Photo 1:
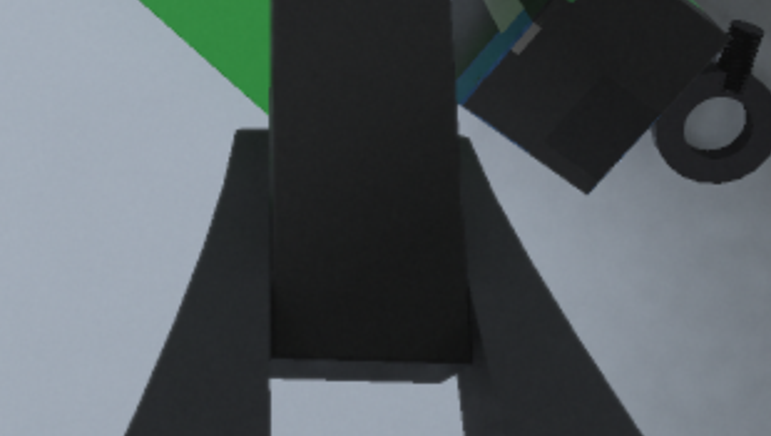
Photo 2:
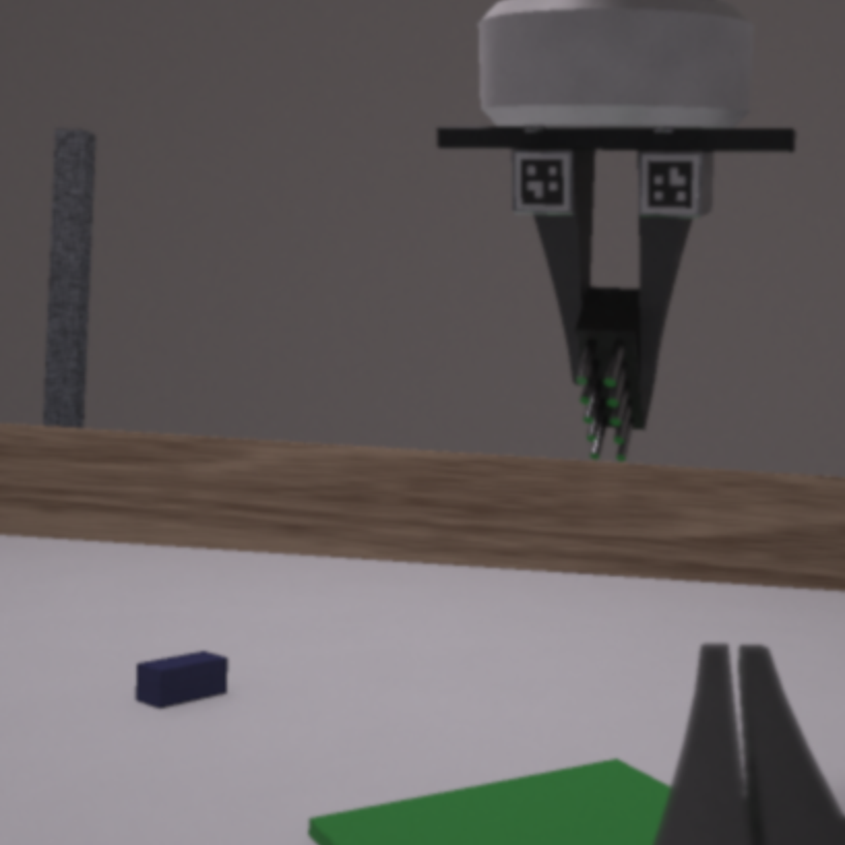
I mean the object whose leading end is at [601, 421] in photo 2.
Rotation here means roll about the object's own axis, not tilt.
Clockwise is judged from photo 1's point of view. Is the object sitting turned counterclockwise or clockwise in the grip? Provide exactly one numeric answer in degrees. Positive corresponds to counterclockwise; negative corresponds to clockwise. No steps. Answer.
1
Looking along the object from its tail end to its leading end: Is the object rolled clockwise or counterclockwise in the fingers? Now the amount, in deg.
1° counterclockwise
